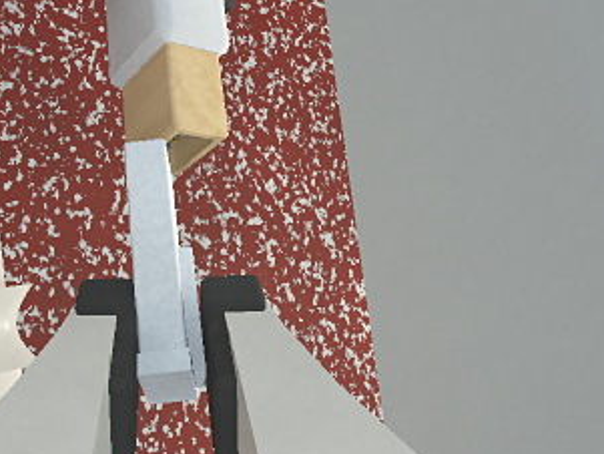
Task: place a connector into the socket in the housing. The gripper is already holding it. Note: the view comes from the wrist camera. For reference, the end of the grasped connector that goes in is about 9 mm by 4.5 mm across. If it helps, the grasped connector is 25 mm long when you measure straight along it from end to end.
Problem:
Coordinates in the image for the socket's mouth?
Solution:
(176, 153)
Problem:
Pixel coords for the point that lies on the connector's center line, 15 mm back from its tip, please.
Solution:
(160, 287)
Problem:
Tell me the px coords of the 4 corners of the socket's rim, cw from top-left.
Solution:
(139, 167), (178, 132), (215, 139), (174, 172)
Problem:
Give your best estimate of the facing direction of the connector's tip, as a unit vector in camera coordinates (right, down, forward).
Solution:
[-0.07, -0.82, 0.56]
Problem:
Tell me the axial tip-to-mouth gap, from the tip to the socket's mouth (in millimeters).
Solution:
1.9
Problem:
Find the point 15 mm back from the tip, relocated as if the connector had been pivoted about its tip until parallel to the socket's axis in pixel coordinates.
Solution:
(158, 291)
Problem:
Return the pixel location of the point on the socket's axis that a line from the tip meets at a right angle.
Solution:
(178, 168)
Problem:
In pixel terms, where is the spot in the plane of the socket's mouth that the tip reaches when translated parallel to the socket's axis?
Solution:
(147, 144)
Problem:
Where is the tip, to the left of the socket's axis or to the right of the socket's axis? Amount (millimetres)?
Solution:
3.3 mm left
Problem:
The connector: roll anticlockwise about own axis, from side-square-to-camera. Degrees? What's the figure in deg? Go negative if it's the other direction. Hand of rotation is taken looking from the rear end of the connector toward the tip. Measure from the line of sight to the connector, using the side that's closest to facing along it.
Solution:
4
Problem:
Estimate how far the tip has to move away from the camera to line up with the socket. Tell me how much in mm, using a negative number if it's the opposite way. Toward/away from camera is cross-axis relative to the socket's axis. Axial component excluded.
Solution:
3.1
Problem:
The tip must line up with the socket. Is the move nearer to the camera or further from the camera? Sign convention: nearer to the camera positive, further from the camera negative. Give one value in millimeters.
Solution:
-3.1
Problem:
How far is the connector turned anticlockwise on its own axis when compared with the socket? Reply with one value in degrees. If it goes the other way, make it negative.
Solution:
34
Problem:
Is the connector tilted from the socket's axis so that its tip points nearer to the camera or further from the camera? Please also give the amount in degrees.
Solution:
4° further
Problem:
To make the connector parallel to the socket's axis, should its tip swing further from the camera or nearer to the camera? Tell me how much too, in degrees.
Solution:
4° nearer
